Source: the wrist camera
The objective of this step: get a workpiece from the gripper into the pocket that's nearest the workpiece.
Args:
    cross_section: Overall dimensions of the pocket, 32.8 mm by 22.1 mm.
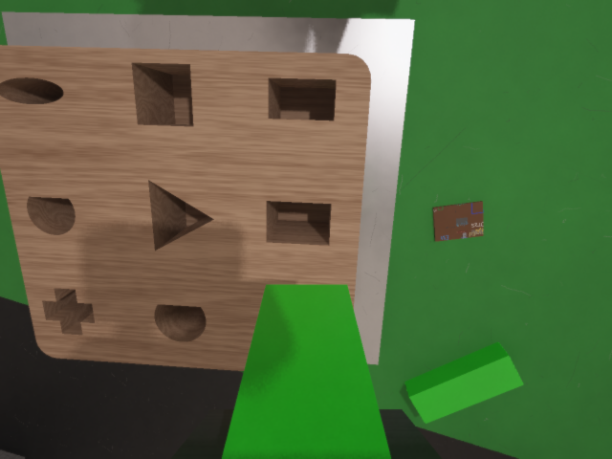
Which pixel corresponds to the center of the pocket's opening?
(298,223)

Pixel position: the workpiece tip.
(306,305)

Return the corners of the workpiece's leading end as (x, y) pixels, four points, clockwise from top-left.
(267,285), (345,285), (344,326), (268,326)

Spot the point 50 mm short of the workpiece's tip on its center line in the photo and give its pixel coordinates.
(306,418)

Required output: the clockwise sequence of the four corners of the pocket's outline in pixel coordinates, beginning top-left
(266,200), (331,203), (329,245), (266,242)

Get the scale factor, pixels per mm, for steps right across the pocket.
2.0

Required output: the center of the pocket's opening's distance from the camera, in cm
18.5 cm

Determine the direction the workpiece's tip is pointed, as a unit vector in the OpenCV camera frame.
[0.00, -0.28, 0.96]

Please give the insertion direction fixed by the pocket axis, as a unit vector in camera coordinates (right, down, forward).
[0.06, -0.29, 0.96]

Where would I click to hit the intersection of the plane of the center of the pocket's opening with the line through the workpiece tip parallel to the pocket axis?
(314,244)

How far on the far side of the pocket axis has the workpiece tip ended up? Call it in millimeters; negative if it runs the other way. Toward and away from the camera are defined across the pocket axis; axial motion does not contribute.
10

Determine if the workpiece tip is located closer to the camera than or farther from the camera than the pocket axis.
farther

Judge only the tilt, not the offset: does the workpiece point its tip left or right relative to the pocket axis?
left

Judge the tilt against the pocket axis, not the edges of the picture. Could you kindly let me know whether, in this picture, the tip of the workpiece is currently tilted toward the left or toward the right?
The tip is tilted toward the left.

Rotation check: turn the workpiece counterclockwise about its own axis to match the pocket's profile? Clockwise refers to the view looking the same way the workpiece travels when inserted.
no

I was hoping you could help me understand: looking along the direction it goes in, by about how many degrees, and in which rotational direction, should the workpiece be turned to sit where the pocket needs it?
2° clockwise

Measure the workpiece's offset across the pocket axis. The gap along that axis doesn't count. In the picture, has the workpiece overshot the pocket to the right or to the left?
It has overshot to the right.

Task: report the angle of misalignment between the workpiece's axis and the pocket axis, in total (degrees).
4°
